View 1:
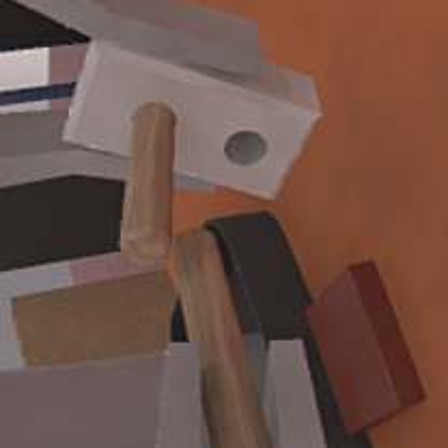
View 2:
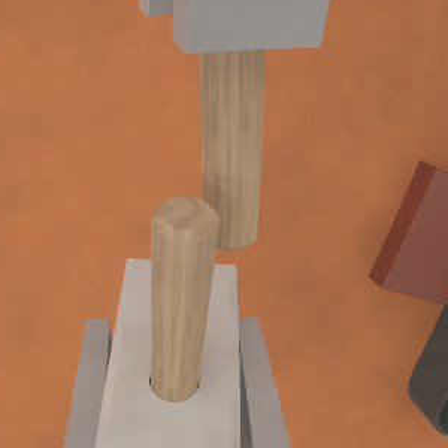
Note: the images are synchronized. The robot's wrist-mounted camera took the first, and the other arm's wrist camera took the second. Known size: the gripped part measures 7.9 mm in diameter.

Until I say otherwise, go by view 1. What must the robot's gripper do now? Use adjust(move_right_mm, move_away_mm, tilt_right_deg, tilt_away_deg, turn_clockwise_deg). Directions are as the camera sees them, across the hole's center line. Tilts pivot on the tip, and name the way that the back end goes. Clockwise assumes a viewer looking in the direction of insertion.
adjust(10.6, -2.5, -9, 1, 0)
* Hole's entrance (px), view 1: [245, 148]
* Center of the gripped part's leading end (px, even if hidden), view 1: [192, 241]
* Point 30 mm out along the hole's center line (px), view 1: [256, 255]
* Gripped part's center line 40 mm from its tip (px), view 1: [238, 435]
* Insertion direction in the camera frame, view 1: [-0.04, -0.70, 0.71]
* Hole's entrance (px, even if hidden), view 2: [180, 296]
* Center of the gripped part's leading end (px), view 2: [229, 238]
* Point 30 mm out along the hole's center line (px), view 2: [188, 162]
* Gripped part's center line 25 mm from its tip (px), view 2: [231, 67]
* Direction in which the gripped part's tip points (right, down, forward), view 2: [0.07, 0.81, 0.59]
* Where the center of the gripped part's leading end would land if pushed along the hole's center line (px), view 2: [214, 335]
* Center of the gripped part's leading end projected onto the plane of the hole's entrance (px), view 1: [192, 161]
